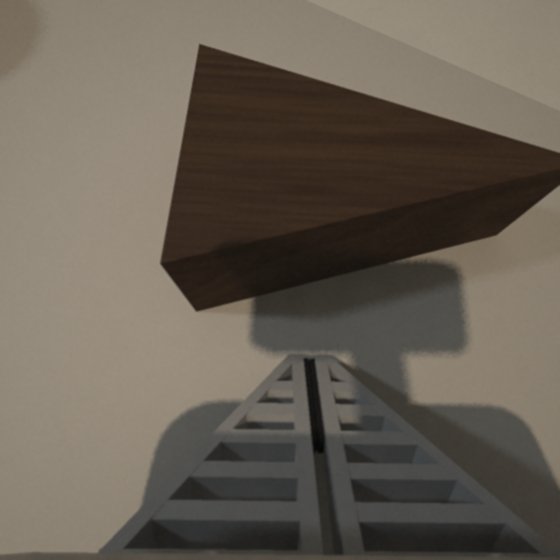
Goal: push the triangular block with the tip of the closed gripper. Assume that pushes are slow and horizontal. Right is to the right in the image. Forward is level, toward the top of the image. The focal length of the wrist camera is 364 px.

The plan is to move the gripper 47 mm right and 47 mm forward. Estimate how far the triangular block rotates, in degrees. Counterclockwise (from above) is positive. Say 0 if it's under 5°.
12
